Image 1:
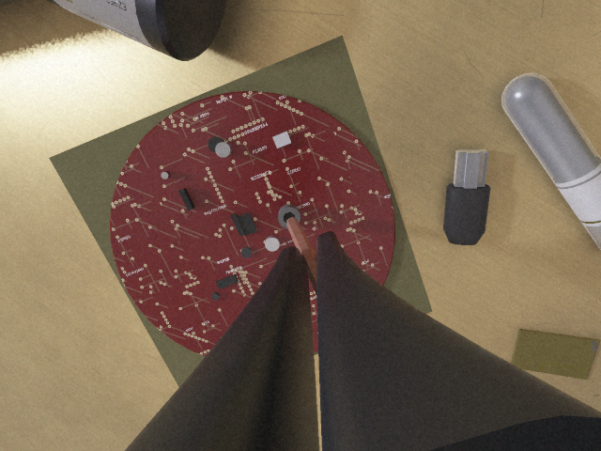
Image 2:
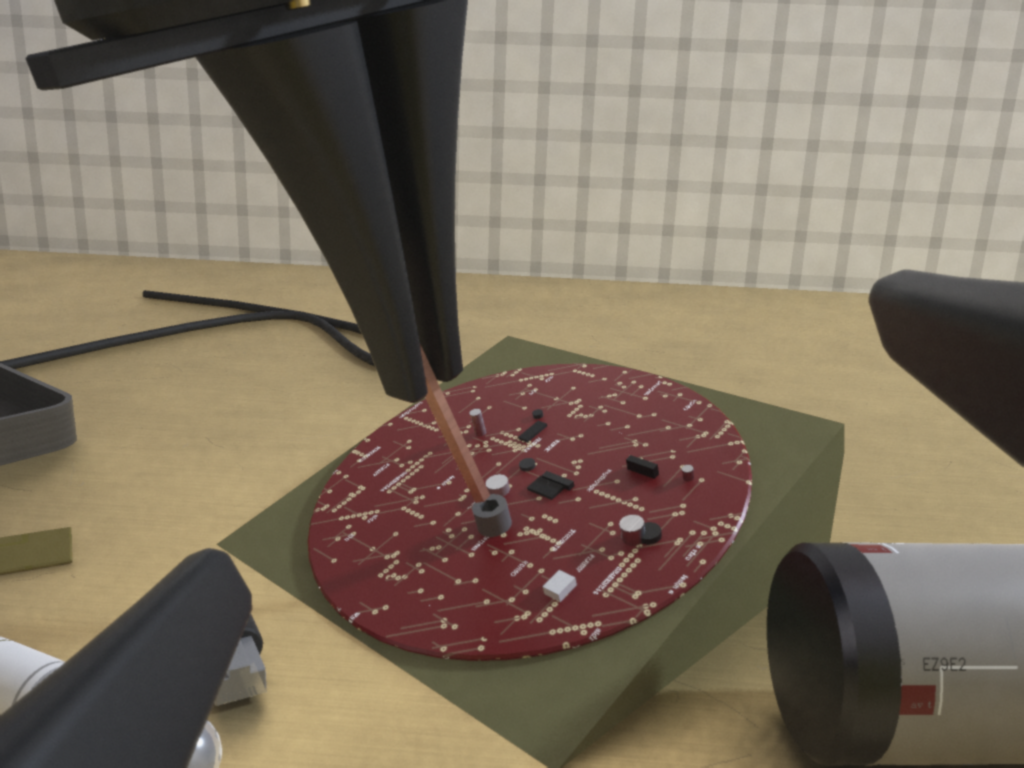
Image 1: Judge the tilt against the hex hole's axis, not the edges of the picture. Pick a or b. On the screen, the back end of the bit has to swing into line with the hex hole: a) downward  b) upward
b
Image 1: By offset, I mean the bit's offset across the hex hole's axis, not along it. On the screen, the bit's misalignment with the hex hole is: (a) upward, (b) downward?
(b) downward
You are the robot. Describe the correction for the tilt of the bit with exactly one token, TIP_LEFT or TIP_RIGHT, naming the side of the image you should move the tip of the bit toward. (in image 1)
TIP_RIGHT
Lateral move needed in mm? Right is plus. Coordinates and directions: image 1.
-1.1 mm
